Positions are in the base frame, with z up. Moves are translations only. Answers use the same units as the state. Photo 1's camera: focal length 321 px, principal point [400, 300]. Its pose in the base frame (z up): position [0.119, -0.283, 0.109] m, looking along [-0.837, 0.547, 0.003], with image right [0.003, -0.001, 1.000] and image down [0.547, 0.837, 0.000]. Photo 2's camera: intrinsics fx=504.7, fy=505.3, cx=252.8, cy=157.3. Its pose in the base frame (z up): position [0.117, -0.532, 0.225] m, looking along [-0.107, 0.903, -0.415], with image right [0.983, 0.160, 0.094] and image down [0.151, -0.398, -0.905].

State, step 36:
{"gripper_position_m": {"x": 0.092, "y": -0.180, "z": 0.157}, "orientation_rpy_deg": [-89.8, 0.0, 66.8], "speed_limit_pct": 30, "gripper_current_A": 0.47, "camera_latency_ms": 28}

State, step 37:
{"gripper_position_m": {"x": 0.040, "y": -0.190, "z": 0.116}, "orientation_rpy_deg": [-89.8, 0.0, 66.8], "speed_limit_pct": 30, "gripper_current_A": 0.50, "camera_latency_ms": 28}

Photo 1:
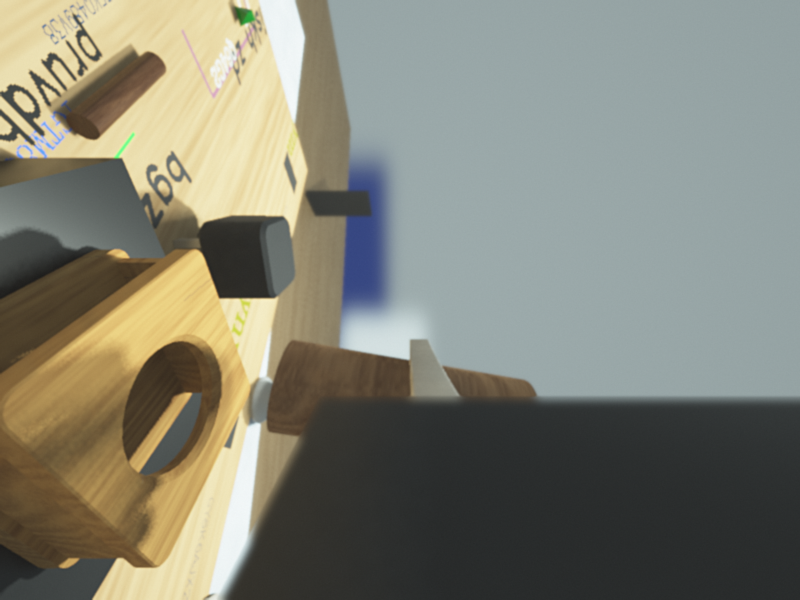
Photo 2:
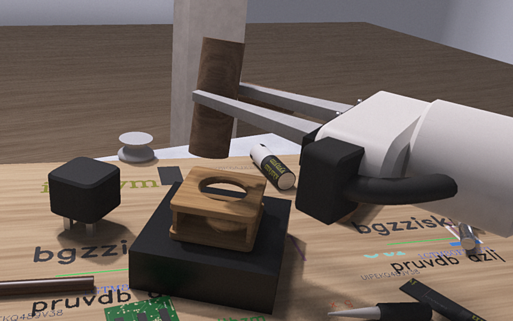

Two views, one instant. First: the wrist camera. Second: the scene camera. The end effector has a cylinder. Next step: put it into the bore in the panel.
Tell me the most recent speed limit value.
30%

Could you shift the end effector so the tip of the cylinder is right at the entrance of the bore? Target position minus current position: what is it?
{"x": 0.015, "y": -0.009, "z": -0.021}

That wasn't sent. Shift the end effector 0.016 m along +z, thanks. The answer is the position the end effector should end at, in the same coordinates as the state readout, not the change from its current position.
{"x": 0.040, "y": -0.190, "z": 0.132}

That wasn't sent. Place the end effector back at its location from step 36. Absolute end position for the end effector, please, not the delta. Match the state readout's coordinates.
{"x": 0.092, "y": -0.180, "z": 0.157}
